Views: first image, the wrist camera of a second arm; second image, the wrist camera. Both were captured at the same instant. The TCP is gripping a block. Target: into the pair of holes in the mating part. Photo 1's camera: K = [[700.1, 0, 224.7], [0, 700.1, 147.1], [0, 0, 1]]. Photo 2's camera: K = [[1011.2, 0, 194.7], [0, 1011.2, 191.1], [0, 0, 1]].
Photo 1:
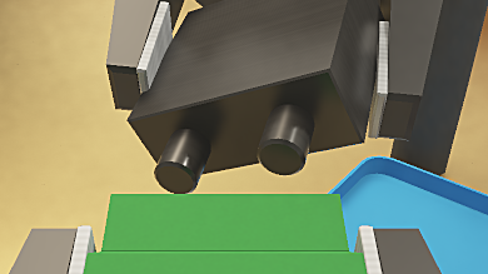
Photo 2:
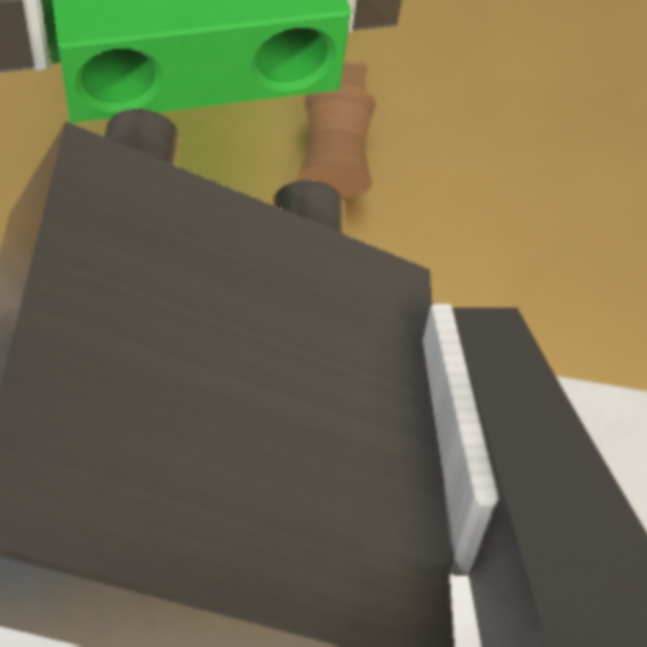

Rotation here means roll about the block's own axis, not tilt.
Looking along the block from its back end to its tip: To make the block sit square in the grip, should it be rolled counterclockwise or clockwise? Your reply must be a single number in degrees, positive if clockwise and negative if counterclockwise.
-27

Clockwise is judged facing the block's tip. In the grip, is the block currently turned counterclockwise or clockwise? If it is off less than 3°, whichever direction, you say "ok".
Counterclockwise

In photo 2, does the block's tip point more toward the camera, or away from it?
Away
